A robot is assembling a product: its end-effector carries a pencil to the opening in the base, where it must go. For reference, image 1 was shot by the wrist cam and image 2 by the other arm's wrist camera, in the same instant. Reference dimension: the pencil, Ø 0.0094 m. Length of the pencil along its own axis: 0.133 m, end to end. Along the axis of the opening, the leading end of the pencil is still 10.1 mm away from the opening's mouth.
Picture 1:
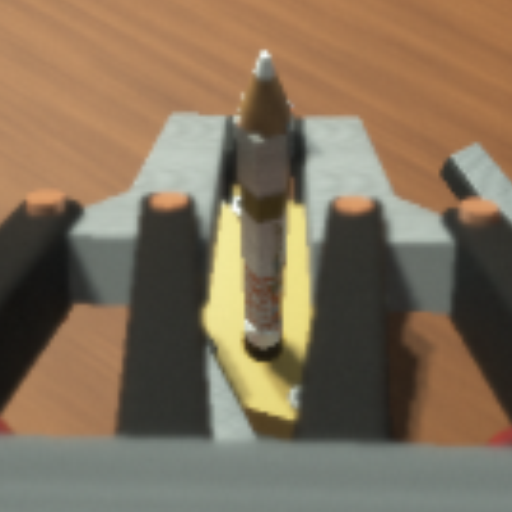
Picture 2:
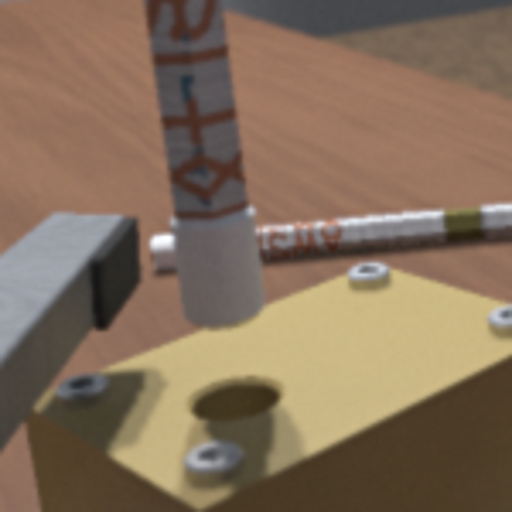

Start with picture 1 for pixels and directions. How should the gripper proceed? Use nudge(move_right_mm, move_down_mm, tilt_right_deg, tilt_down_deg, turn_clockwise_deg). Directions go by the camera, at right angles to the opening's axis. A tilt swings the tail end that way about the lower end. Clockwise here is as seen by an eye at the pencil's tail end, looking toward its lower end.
nudge(0.0, 0.2, 0, 0, 0)
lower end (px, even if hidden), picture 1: (264, 329)
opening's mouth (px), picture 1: (263, 341)
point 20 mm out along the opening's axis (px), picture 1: (264, 319)
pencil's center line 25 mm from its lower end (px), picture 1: (264, 299)
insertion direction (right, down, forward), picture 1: [0.01, 0.52, 0.85]
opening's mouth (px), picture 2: (235, 397)
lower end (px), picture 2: (225, 317)
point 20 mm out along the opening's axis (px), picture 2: (213, 237)
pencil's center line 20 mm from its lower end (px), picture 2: (203, 151)
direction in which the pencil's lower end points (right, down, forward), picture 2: [0.08, 0.97, 0.25]
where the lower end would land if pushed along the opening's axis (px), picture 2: (236, 397)
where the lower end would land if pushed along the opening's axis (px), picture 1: (264, 340)
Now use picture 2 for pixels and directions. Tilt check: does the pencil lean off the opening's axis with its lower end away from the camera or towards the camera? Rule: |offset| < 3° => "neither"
neither
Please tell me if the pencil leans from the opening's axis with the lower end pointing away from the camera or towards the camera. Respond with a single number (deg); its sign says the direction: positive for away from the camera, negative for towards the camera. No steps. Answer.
0
